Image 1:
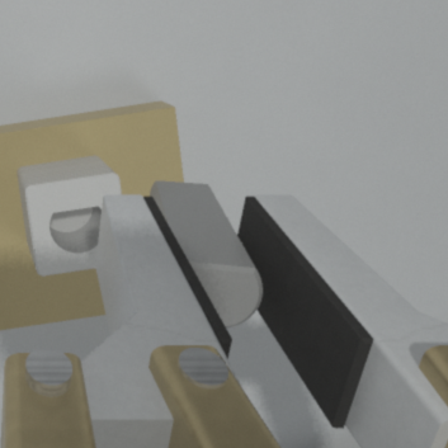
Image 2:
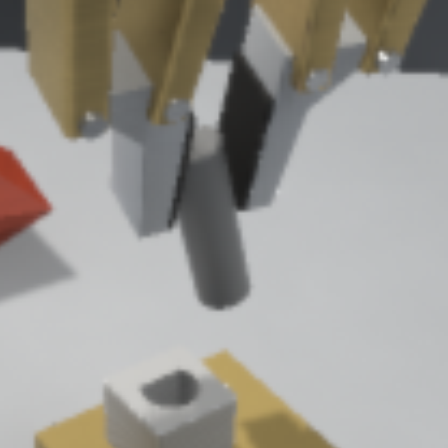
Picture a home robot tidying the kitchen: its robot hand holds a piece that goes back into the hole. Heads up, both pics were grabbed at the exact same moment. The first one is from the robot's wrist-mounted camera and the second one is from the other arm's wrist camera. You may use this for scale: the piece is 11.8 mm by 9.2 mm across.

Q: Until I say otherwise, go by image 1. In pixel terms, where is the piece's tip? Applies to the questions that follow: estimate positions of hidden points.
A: (180, 197)
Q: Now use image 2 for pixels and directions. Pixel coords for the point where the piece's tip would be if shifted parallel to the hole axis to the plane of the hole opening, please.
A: (221, 337)
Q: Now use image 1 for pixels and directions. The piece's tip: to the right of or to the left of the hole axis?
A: right
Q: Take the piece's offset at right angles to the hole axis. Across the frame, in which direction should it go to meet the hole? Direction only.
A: left
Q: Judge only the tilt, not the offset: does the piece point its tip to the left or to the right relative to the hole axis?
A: right
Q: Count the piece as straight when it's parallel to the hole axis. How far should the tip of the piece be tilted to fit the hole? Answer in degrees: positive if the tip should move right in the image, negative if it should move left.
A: -14°
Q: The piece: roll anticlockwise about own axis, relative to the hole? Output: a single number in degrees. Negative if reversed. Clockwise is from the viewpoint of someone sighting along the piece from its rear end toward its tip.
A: -9
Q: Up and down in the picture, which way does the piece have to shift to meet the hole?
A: Down
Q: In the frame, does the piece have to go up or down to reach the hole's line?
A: It has to go down in the frame.
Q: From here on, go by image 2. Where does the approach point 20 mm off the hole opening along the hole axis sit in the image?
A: (172, 310)
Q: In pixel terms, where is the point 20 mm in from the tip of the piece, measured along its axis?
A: (207, 219)
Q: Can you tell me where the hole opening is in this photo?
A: (170, 387)
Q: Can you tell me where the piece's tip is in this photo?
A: (223, 291)
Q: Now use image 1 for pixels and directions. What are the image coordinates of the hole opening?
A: (78, 225)
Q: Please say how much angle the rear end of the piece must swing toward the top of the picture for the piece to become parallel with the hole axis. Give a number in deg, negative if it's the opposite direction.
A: 1
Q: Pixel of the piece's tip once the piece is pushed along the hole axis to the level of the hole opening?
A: (158, 180)
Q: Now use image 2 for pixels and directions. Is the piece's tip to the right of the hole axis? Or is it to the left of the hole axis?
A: right
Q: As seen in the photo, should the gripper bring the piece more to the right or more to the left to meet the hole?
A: It should bring it more to the left.
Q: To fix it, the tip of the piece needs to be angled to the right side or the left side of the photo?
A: It needs to be angled to the left side.
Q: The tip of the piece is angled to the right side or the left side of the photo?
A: It is angled to the right side.
